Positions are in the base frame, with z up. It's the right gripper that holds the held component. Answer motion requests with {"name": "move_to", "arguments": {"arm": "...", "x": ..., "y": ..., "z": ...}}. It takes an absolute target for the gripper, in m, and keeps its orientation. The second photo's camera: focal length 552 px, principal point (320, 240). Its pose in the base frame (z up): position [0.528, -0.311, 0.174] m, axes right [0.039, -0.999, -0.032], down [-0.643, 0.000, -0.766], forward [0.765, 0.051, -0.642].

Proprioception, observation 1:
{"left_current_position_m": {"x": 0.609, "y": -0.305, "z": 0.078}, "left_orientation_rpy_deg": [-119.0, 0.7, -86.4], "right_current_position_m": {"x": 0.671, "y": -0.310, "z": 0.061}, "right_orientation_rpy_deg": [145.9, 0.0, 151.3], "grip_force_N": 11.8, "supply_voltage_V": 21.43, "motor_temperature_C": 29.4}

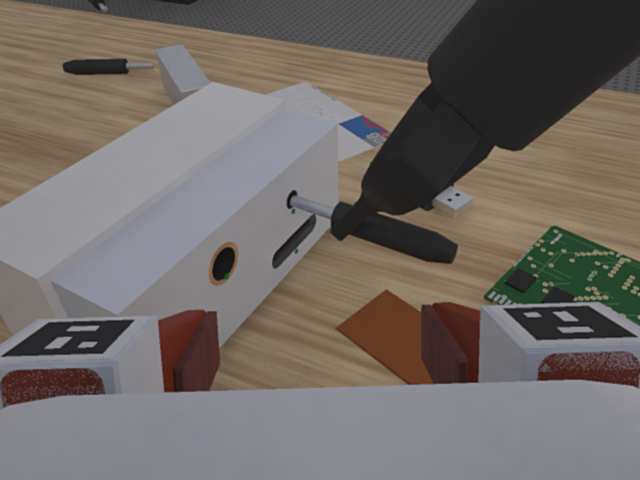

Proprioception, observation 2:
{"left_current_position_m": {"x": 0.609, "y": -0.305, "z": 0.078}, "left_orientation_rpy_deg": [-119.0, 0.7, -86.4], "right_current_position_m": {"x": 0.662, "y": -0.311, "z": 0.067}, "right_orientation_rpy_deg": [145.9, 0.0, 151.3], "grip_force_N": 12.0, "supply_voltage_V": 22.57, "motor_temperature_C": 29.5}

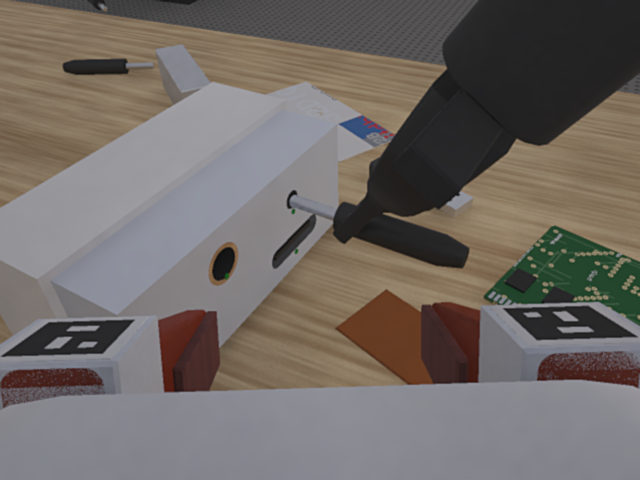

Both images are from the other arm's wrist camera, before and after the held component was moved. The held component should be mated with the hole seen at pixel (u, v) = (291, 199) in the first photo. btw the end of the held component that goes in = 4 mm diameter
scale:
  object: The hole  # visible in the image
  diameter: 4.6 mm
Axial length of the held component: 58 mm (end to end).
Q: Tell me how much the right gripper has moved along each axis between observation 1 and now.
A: {"x": -0.009, "y": -0.001, "z": 0.006}
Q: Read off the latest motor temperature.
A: 29.5 C
